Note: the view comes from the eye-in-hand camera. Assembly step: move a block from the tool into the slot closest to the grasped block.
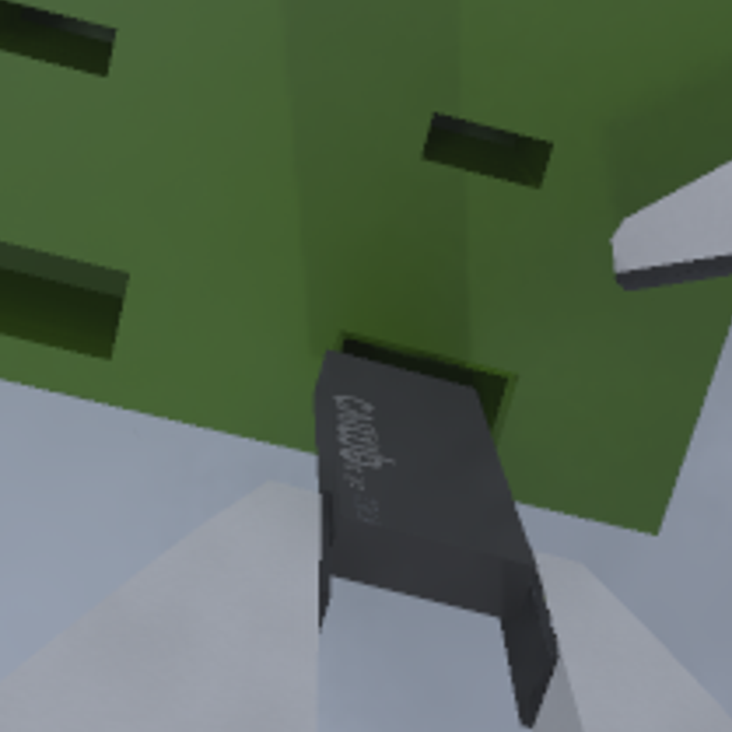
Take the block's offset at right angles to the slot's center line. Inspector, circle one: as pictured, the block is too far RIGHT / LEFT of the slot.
Left
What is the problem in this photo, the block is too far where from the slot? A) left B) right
A
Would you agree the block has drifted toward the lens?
Yes
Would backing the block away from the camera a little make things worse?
No
